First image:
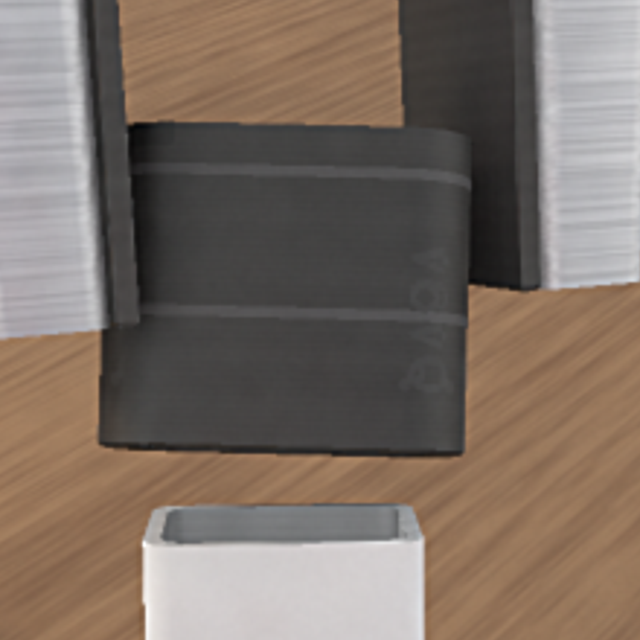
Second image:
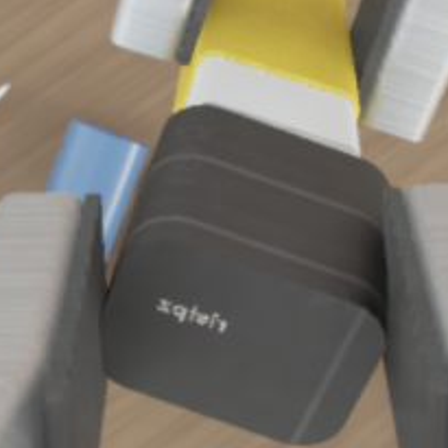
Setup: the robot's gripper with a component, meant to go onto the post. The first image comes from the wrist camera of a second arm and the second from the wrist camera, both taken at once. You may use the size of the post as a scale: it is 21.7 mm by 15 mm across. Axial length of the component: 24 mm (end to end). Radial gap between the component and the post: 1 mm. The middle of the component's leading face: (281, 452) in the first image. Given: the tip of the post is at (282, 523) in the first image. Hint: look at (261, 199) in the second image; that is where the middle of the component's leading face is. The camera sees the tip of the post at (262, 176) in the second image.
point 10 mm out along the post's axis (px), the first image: (281, 400)
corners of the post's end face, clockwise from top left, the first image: (154, 505), (410, 502), (425, 543), (140, 546)
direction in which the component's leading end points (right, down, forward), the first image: [-0.03, 1.00, -0.03]
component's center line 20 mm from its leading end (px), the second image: (240, 318)
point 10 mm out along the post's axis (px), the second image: (261, 217)
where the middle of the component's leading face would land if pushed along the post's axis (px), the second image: (262, 176)
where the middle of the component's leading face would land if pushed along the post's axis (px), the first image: (282, 523)
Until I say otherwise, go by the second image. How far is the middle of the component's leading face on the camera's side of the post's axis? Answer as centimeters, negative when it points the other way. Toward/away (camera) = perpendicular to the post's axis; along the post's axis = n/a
0.00
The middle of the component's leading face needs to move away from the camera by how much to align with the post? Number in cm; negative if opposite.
0.00
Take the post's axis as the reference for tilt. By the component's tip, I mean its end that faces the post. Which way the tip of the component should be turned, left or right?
It should be turned to the left.
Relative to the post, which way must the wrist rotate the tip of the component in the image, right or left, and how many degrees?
Left, 5 degrees
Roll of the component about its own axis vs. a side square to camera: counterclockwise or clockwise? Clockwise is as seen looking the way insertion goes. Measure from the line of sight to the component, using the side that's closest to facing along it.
clockwise
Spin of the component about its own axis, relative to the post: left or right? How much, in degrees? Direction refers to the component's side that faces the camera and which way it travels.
right, 1°
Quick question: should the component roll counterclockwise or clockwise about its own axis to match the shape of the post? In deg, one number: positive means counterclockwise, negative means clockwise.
+1
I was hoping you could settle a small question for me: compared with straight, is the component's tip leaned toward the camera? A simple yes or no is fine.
Yes
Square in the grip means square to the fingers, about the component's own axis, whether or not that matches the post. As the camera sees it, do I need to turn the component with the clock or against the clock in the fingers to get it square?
against
